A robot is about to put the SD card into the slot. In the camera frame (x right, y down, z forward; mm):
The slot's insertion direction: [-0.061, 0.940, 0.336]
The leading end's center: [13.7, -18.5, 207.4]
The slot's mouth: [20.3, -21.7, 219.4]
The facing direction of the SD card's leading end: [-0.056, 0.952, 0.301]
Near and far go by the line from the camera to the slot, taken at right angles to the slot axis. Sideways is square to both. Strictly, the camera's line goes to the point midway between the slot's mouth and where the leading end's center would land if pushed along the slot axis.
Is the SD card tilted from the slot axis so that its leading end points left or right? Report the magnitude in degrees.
0°
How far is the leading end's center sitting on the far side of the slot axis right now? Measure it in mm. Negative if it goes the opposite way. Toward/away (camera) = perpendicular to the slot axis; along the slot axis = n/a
-12.9
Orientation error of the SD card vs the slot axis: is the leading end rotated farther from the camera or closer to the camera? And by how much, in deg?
2° closer
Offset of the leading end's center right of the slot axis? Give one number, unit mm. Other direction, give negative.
-5.4
